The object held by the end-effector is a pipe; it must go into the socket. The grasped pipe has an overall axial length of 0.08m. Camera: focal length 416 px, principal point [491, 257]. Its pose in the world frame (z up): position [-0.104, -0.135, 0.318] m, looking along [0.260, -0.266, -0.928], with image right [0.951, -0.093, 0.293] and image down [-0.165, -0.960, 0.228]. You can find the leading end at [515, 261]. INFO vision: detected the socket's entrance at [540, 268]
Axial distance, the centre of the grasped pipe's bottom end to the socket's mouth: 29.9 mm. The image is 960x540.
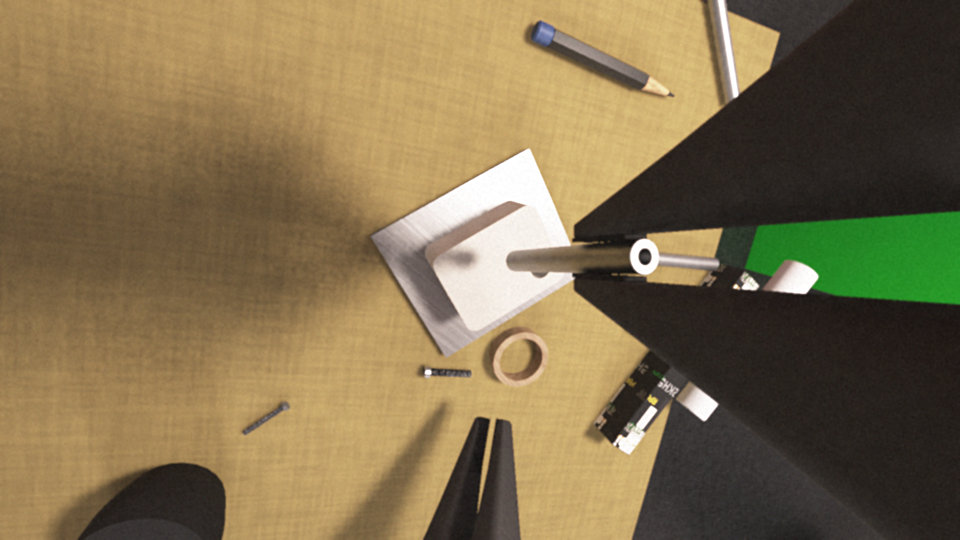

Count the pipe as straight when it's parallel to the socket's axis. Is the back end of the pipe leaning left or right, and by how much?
Right, 5°

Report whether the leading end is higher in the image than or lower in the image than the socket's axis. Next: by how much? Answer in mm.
higher, 13.2 mm

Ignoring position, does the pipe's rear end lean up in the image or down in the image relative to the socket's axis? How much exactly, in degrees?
up, 14°

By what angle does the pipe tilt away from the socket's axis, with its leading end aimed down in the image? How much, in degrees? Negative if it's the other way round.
14

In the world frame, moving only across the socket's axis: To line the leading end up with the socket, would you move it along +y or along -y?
-y

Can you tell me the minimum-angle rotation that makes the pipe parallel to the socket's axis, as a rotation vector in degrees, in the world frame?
[13, -7, 0]

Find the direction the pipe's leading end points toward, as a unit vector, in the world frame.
[-0.12, -0.23, -0.97]

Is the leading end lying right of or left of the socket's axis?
left

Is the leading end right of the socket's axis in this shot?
no

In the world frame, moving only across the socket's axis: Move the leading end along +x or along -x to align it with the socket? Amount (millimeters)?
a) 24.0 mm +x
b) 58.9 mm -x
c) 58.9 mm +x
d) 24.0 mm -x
a

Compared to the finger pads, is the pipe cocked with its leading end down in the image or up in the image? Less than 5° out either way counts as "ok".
ok

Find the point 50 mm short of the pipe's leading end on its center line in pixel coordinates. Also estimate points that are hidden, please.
[580, 258]

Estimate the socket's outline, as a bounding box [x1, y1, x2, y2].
[530, 258, 550, 278]

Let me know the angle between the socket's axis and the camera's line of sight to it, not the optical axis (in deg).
28°

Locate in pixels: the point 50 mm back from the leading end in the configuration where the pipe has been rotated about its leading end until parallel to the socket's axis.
[568, 296]

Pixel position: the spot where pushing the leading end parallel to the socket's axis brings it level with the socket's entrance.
[495, 247]

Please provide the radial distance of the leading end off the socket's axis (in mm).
28.7 mm
